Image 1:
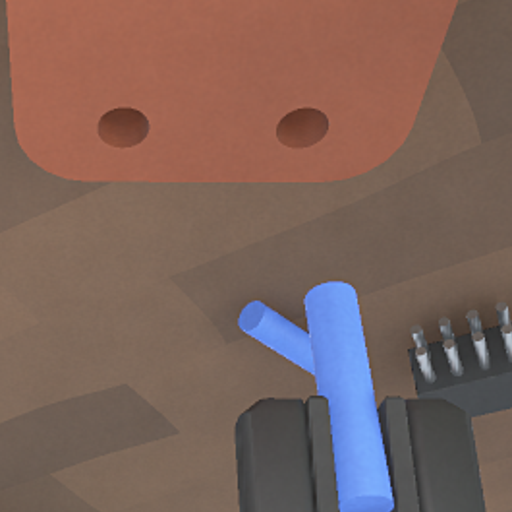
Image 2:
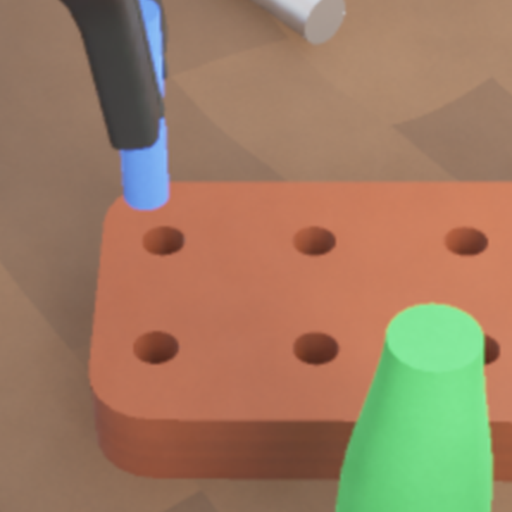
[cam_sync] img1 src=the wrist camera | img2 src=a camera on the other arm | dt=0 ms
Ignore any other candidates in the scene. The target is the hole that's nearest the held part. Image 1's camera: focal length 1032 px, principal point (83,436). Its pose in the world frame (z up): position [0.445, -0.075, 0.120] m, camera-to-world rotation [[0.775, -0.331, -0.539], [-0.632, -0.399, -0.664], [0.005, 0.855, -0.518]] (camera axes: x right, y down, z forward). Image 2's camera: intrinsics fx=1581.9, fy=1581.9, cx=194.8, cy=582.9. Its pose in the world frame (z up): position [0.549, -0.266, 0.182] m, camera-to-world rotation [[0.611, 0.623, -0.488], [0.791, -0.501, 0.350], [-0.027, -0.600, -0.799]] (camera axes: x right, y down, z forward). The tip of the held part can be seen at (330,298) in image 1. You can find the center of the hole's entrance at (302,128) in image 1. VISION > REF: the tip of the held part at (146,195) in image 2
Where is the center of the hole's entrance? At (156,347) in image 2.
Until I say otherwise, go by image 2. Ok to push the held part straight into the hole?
Yes. It's lined up and straight, so push it straight in.
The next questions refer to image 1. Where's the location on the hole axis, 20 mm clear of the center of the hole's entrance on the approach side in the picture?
(320,241)
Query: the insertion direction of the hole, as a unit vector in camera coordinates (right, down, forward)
[0.00, -0.86, 0.52]
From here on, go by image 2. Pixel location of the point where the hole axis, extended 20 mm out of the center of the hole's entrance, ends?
(149,245)
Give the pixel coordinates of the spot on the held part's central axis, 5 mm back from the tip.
(144,165)
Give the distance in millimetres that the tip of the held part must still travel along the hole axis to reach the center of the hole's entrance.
28.9 mm
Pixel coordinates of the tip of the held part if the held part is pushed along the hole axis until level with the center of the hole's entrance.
(156,347)
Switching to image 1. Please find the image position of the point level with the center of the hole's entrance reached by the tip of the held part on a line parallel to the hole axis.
(302,128)
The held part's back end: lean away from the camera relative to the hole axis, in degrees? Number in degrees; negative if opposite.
0.0
